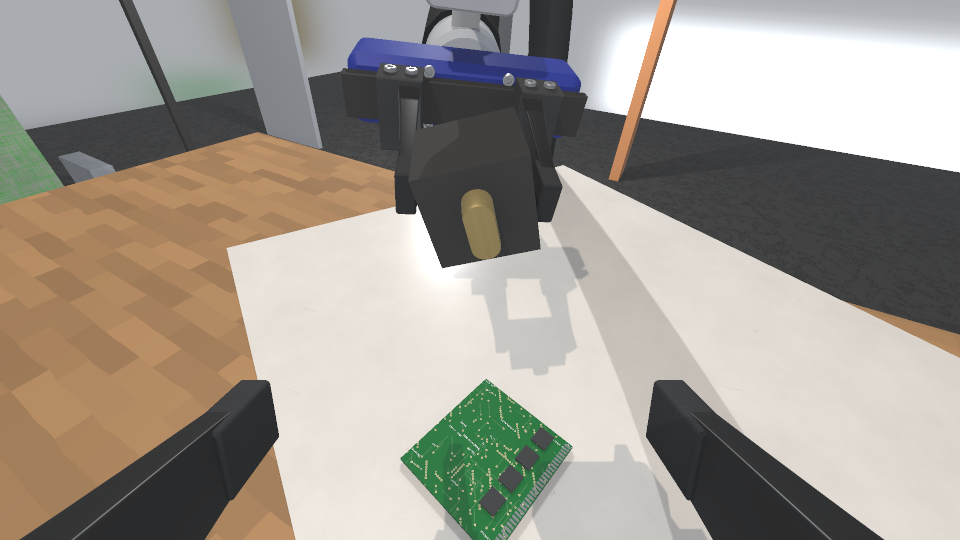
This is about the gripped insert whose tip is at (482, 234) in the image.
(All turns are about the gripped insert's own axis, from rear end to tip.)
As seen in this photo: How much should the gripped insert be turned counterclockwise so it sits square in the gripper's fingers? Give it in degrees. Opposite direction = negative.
-18
